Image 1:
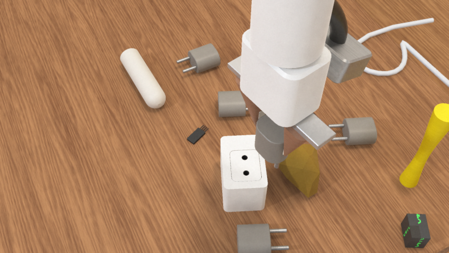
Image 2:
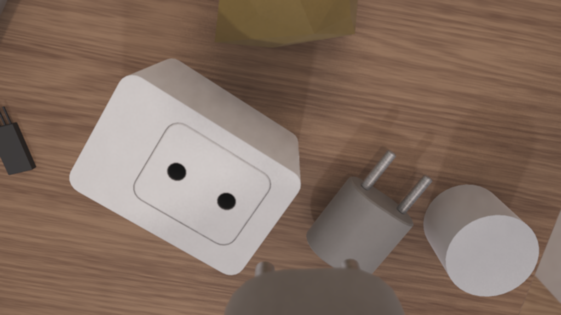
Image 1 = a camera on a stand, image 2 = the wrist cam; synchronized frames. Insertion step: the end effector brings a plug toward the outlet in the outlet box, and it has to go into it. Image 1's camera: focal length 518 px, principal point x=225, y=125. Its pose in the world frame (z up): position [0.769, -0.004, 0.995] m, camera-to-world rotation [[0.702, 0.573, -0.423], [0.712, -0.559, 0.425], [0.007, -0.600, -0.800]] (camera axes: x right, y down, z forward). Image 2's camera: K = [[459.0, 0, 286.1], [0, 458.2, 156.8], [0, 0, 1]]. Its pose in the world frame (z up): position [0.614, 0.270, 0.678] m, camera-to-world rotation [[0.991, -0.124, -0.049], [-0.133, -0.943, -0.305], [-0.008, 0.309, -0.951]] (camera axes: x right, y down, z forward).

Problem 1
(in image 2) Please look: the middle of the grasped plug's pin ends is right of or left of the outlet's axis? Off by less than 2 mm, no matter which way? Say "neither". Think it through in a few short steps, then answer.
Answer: Tip at x=307, y=267, outlet at x=201, y=186
Gap along the axis ≈ 50.3 mm
Pushed straight in, it lands at x=301, y=185
Its miss has a component of 97.5 px right
Scale that way ≈ 3.04 px/mm
Offset = 97.5 / 3.04 = 32.1 mm
Answer: right
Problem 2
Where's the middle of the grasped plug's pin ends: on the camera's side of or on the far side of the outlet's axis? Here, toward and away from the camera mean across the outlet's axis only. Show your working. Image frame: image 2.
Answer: Image 2: tip at x=307, y=267, outlet at x=201, y=186
Image 1: tip at x=269, y=159, outlet at x=245, y=165
Let g be the gap along the axis, d the offset away from image 2's camera, and s the offset to the right in image 2
s ≈ 32.1 mm
In image 2 it looks 6.2 mm out along the axis: 0.41 g + 0.88 d - 0.23 s = 6.2
In image 1 it looks 6.6 mm out along the axis: 0.54 g - 0.41 d - 0.74 s = 6.6
Solving: g = 50.2 mm, d = -7.9 mm
Answer: camera's side
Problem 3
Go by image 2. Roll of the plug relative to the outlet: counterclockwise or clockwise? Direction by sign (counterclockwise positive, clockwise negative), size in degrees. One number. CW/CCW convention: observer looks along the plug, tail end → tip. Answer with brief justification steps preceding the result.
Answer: Across its tip, its midline runs from x=255, y=268 to x=358, y=265
Matched to the outlet, that would run from x=263, y=242 to x=348, y=290
So it's rolled about 35° counterclockwise
Answer: 35
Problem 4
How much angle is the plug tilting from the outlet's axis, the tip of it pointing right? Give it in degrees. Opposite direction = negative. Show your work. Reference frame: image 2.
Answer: Tip at x=307, y=267
10 mm back along its center line: x=309, y=294
If it were straight, that would be at x=309, y=293
The difference has a component of 1.1 px right
At about 4.85 px/mm, that's 1.1 / 4.85 = 0.2 mm
Its tail end leans asin(0.2 / 10) = 1° that way, so its tip points left
Answer: -1
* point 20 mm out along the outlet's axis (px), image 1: x=246, y=154
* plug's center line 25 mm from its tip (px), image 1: x=271, y=145
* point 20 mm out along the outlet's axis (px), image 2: x=189, y=212
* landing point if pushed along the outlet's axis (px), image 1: x=266, y=187
